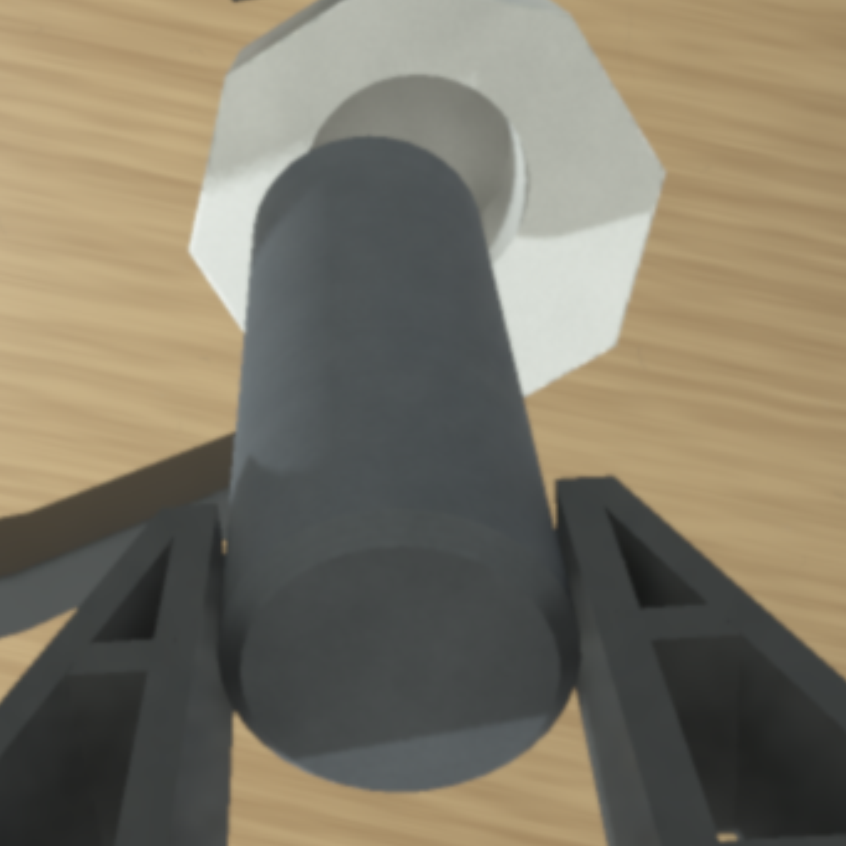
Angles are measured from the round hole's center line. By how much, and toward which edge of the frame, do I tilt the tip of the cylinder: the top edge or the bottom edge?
11.3° toward the bottom edge
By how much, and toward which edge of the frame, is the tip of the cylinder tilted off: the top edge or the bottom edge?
11.3° toward the top edge
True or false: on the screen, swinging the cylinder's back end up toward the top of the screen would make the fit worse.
False
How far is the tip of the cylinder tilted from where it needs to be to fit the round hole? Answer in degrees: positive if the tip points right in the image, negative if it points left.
-1.5°
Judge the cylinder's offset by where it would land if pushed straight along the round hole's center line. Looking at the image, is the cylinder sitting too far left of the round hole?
Yes
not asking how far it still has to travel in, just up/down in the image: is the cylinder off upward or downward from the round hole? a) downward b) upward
a
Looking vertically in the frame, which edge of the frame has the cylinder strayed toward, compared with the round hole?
The bottom edge
